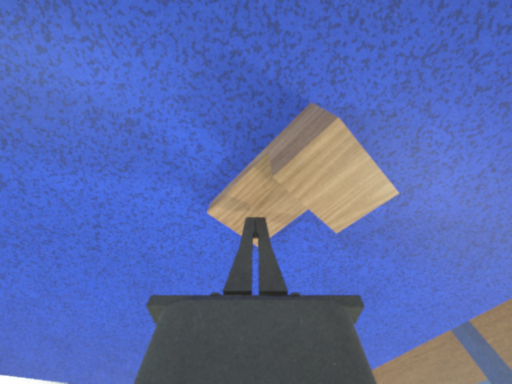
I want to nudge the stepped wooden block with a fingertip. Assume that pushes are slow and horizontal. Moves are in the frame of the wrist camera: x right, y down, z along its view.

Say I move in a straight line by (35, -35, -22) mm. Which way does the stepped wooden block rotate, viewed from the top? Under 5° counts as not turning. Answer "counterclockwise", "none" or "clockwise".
none
